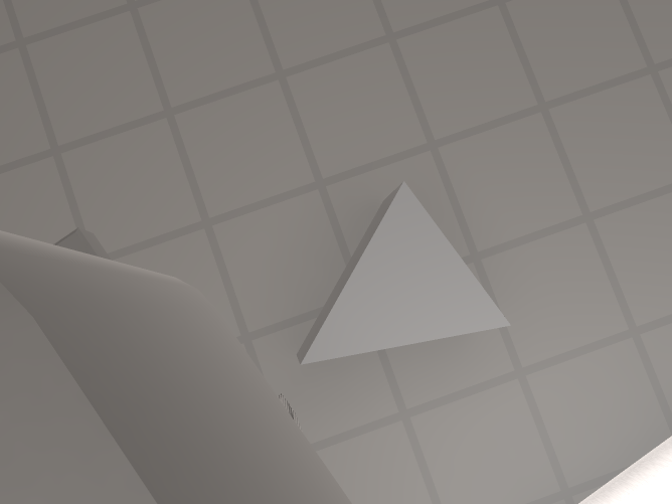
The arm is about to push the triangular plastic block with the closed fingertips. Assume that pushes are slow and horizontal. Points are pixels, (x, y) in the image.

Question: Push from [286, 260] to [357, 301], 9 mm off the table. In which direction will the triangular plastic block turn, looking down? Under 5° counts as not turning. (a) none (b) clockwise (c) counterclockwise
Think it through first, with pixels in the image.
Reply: In the image, it goes mostly right.
The center of mass is at [393, 290]. Projected to the push's height, it's at [389, 291].
The push's line passes below the center of mass.
Pushing right, below the center of mass, turns it counterclockwise.
Answer: c
